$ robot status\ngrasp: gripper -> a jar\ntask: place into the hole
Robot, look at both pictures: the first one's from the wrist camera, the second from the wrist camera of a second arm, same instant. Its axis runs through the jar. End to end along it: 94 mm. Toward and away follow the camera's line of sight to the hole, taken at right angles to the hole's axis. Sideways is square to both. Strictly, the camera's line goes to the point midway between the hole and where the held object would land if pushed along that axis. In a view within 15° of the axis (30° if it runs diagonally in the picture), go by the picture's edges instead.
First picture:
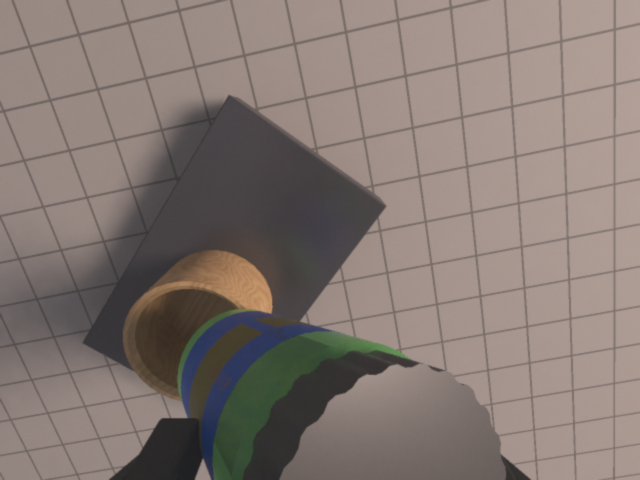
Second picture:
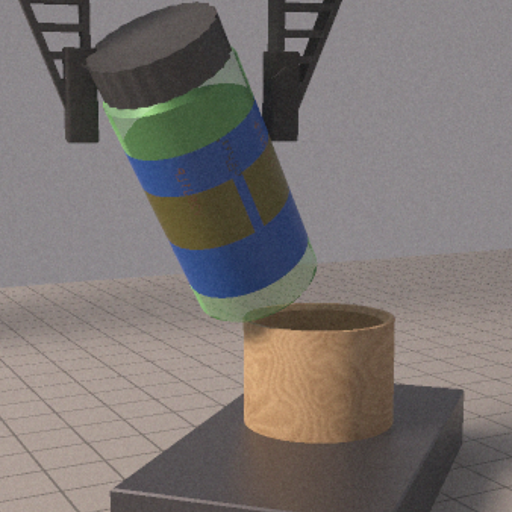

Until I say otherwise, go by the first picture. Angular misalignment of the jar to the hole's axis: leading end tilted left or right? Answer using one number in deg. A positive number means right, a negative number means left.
-14.2

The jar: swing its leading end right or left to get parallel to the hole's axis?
right

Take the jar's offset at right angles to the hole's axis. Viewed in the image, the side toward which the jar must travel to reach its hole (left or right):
Left

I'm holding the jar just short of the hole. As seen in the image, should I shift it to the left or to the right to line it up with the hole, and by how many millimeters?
To the left, 20 mm

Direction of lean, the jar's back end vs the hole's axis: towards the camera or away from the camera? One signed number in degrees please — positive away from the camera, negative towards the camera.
-29.9

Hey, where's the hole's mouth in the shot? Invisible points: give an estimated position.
(192, 345)

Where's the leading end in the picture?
(240, 369)

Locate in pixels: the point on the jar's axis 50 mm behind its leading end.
(291, 413)

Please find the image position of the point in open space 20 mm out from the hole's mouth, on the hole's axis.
(173, 377)

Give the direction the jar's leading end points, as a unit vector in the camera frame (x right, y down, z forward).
[-0.43, 0.08, 0.90]

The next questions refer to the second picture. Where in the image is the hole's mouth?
(319, 316)

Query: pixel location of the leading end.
(259, 283)

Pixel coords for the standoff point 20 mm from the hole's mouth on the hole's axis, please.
(319, 259)

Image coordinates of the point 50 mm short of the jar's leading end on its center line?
(206, 163)

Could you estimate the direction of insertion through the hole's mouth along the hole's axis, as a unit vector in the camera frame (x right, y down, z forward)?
[0.00, 0.98, 0.17]

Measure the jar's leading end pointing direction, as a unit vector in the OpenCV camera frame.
[0.32, 0.75, 0.58]

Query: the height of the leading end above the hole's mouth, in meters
0.012 m

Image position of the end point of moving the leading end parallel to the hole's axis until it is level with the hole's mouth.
(259, 318)

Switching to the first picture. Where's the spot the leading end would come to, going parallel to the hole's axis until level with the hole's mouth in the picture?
(246, 350)

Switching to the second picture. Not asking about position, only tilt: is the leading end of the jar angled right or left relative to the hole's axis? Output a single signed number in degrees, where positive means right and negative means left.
18.4

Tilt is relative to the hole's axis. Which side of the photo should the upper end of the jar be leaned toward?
The right.

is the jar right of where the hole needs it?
no

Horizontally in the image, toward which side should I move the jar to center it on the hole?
The right.
